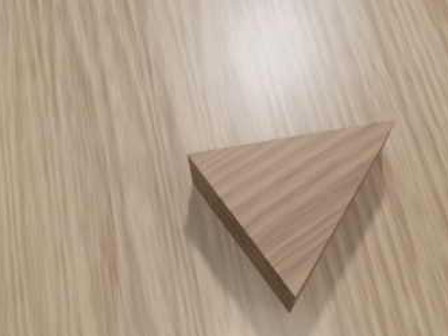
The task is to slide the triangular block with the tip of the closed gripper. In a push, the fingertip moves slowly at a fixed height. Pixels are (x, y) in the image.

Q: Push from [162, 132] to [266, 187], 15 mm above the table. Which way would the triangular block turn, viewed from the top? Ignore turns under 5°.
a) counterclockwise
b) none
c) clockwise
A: a
